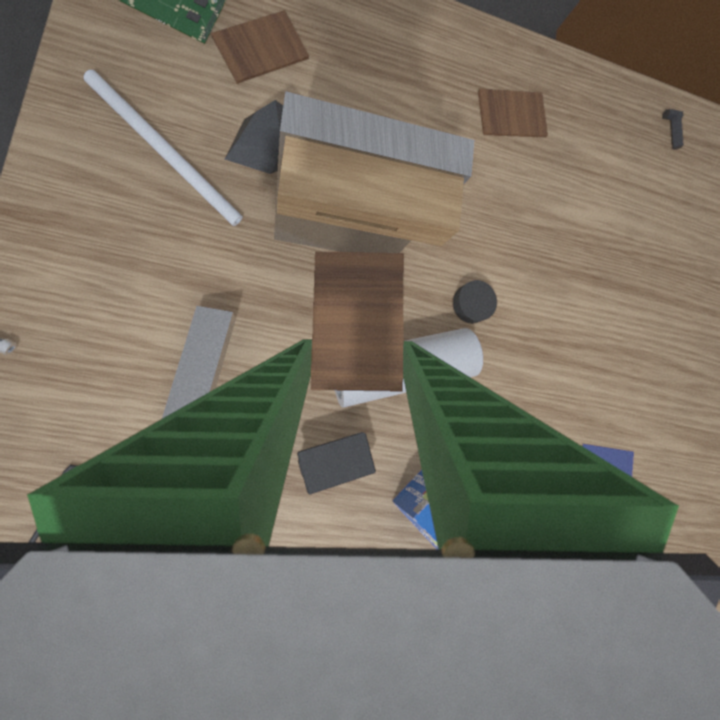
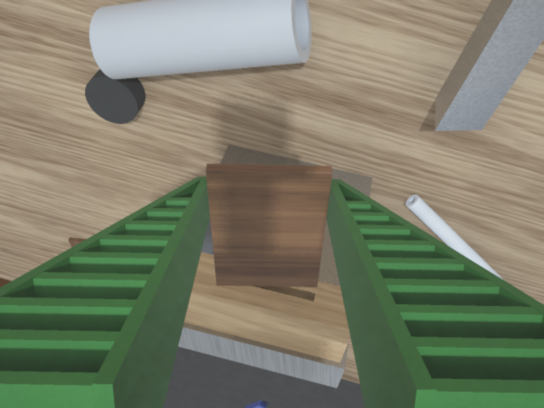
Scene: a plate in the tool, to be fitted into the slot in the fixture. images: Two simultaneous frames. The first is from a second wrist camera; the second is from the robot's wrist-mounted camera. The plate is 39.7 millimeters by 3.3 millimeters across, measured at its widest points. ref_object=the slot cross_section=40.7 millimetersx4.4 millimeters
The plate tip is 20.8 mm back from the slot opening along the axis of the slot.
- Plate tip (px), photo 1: (359, 253)
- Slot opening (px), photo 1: (357, 221)
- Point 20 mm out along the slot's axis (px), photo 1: (353, 261)
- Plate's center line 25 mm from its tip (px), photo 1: (358, 307)
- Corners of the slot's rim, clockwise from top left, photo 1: (316, 211), (398, 228), (396, 231), (315, 215)
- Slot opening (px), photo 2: (269, 285)
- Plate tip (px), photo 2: (266, 283)
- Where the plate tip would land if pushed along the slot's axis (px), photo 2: (262, 312)
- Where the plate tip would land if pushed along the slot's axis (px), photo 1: (364, 209)
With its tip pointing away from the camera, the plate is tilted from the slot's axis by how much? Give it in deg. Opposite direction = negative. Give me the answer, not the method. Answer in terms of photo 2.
1
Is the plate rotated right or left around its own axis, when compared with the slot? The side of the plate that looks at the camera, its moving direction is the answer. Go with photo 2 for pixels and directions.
Right
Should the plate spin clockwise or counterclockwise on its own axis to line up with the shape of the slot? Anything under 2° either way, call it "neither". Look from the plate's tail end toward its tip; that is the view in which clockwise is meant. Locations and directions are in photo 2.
Clockwise
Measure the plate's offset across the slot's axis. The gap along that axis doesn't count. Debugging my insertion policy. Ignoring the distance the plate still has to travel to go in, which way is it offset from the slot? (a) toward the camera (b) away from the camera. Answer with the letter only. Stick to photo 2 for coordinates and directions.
a
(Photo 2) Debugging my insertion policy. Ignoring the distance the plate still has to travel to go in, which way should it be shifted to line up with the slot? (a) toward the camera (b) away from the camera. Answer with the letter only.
b
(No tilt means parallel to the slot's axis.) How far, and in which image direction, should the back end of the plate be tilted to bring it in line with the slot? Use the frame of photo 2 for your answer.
5° to the right
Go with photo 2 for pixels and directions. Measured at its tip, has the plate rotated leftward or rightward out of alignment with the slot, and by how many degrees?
Rightward, 5°
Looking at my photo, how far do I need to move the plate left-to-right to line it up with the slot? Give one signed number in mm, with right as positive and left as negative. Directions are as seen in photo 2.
+1.3 mm
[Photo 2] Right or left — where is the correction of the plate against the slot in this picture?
Right
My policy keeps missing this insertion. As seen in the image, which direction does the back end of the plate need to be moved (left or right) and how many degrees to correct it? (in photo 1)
Left, 5 degrees
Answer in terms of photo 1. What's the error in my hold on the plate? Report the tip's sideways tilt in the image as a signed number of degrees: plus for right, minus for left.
-5°
